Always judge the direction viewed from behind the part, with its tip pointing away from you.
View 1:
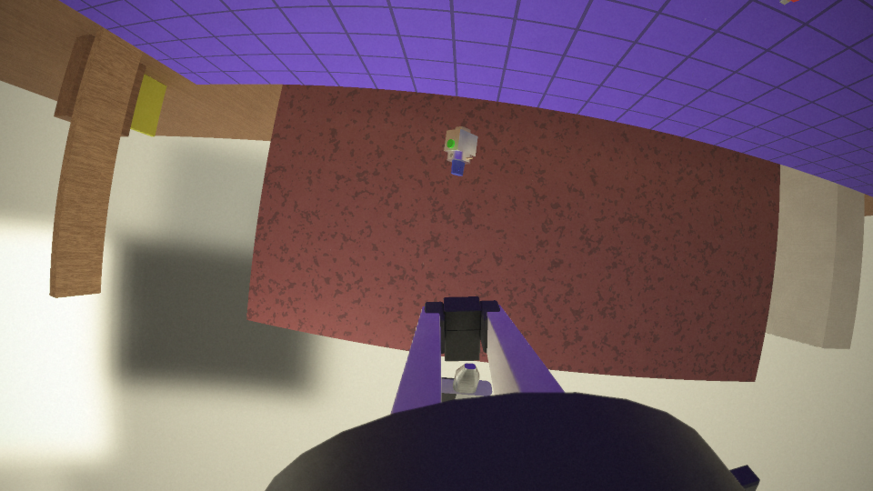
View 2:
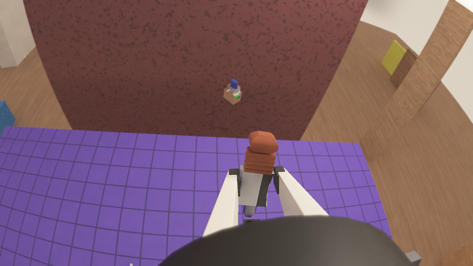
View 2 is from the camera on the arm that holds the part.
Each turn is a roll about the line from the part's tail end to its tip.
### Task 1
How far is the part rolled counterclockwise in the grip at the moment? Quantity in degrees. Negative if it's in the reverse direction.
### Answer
1
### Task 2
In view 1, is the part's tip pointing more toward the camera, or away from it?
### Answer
toward
